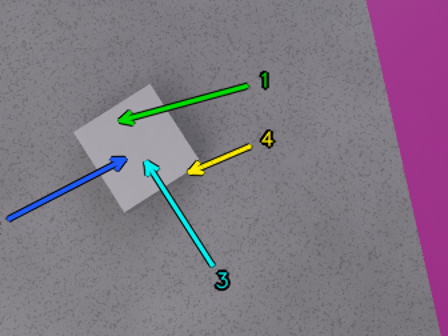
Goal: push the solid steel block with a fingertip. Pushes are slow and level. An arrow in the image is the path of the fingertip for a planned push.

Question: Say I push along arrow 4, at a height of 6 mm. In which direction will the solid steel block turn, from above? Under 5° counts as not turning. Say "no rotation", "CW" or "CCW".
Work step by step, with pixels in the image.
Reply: The push goes from (249, 146) to (190, 172).
In the image, it goes mostly left.
The center of mass is at (139, 150).
The push's line passes below the center of mass.
Pushing left, below the center of mass, turns it clockwise.
Answer: CW
